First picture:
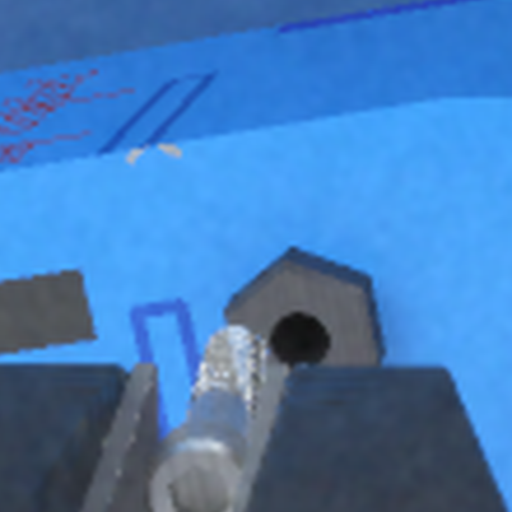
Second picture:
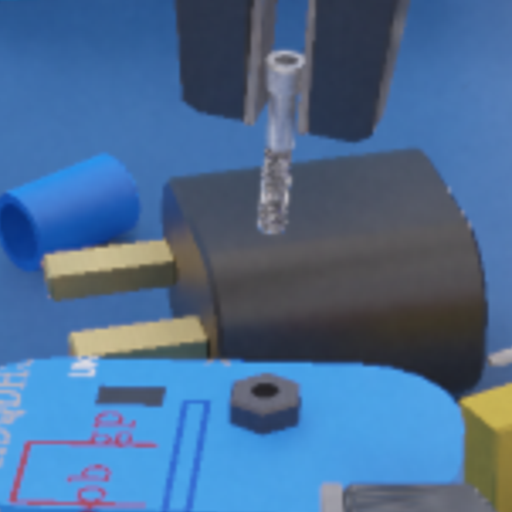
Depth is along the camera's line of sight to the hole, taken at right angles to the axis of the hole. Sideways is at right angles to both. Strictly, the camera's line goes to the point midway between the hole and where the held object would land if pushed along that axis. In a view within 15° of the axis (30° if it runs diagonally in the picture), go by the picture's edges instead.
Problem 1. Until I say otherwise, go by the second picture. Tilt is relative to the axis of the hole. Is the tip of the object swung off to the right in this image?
No.

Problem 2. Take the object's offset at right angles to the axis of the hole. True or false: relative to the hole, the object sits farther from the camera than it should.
True

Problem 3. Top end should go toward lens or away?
away

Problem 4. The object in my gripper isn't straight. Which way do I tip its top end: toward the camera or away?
Away from the camera.

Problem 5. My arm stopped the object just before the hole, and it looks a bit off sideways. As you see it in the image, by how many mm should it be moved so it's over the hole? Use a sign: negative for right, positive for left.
+1.1 mm

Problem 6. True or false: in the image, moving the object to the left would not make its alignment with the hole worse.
True

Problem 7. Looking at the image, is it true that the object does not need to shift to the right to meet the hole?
Yes
